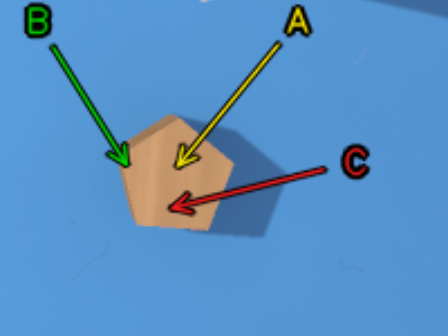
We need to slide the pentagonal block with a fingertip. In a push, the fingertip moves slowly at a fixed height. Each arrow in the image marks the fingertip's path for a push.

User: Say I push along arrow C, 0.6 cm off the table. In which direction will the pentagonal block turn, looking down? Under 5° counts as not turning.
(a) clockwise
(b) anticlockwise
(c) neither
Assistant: a
